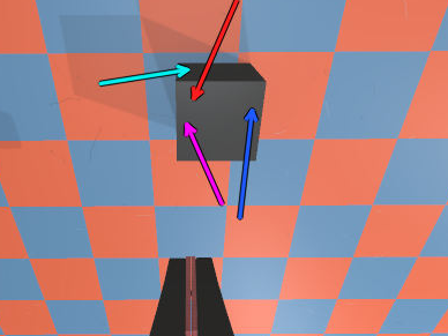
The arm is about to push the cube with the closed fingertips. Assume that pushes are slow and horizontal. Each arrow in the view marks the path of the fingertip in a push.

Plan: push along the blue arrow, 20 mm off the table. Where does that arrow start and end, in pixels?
From (239, 217) to (252, 110)

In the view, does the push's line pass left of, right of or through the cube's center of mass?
Right of it

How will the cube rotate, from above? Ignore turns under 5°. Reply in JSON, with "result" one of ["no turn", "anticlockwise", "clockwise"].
{"result": "anticlockwise"}
